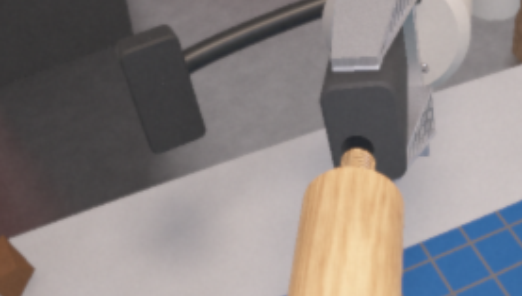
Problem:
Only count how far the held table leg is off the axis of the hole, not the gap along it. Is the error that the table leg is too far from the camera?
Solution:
No
